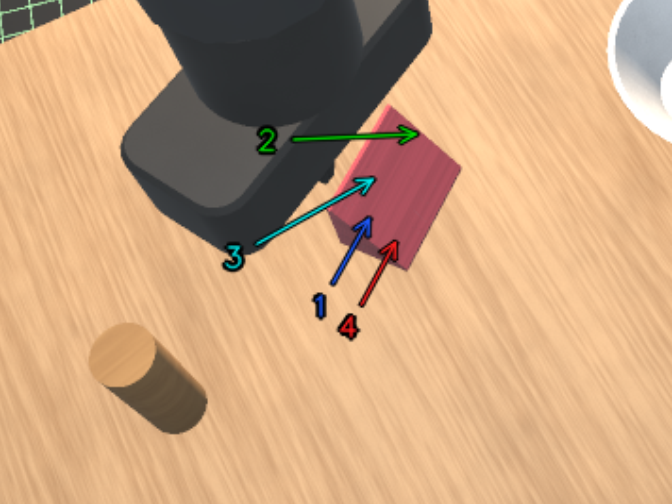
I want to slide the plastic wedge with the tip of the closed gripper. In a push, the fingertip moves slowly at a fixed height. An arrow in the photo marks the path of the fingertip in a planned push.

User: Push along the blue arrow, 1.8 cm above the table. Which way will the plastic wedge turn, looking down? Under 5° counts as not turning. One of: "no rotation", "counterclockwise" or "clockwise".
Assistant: no rotation
